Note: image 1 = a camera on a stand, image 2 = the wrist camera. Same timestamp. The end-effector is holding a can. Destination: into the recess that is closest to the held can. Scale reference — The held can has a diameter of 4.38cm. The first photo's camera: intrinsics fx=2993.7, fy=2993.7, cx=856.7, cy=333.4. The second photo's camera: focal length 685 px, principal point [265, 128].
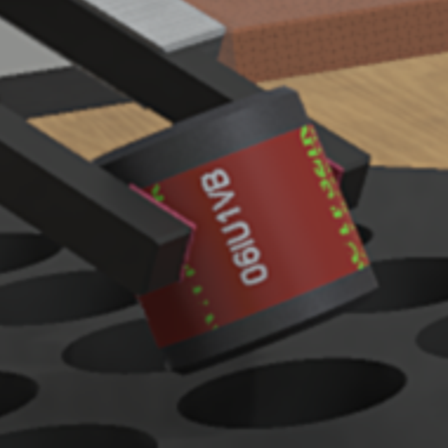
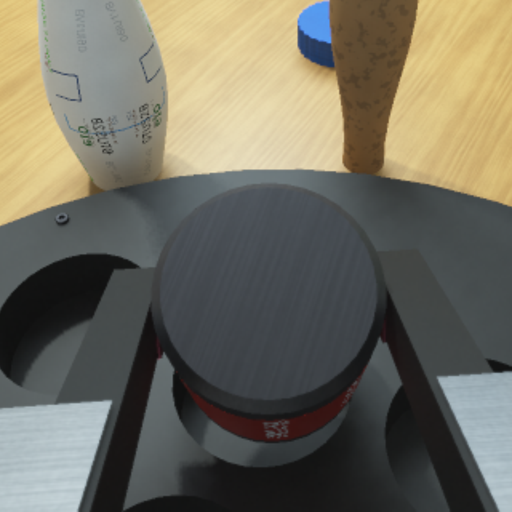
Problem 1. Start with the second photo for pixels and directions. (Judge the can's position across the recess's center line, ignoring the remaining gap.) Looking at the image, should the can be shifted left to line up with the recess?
Yes

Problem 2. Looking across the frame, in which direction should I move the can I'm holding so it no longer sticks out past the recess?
To the left.

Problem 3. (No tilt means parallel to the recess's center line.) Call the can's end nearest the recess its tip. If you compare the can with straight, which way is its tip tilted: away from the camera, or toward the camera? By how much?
Away from the camera, 20 degrees

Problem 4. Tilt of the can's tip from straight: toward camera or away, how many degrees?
Away, 20°
